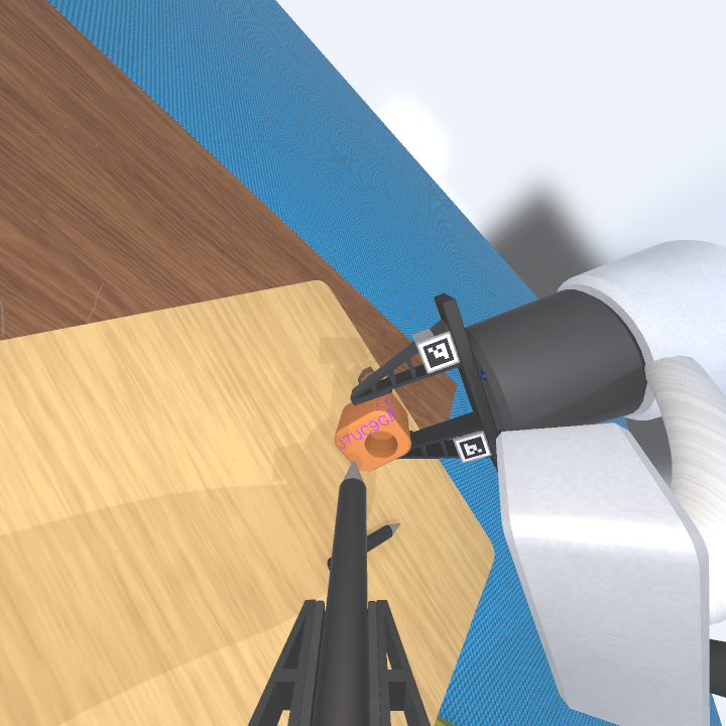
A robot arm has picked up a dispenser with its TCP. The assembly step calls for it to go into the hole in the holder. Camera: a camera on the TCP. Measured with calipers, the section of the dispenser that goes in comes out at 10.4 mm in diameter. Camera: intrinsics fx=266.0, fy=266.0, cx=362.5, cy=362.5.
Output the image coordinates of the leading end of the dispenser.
(354, 462)
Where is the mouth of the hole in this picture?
(381, 444)
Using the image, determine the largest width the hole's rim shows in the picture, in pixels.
33
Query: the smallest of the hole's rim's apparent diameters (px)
27
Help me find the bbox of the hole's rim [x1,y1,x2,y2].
[364, 431, 397, 457]
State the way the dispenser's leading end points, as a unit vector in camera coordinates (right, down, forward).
[0.00, -0.33, 0.94]
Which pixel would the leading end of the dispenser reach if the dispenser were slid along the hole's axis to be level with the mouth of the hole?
(356, 447)
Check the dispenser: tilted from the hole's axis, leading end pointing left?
Yes
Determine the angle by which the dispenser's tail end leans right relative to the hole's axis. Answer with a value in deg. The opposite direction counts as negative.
5
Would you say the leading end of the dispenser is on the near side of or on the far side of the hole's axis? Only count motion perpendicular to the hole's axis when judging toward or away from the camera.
Far side
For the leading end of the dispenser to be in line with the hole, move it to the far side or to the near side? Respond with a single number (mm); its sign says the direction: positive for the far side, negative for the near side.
-3.6
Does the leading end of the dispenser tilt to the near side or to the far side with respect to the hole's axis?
Far side
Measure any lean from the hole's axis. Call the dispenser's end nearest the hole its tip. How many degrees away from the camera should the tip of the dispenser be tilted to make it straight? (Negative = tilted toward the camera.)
-3°
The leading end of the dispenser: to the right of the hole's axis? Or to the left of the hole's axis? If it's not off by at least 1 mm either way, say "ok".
Left
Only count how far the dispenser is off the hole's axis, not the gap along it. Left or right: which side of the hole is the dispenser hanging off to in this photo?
left
